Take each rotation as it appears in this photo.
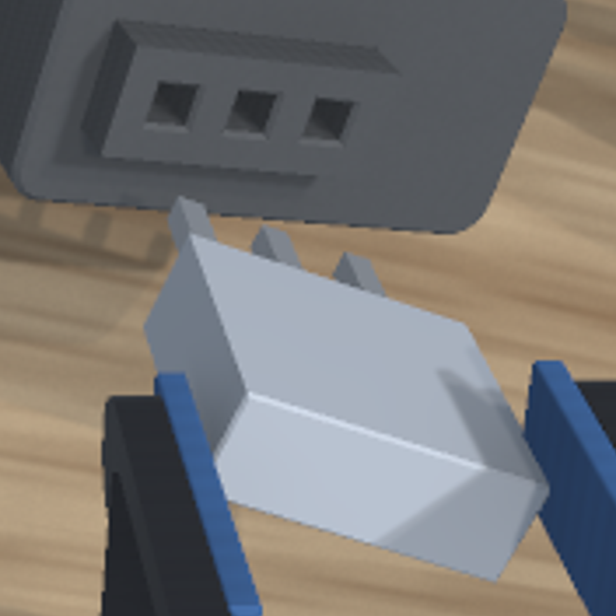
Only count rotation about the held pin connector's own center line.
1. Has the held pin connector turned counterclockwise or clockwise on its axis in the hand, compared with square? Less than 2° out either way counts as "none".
Clockwise
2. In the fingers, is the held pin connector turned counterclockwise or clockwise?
Clockwise
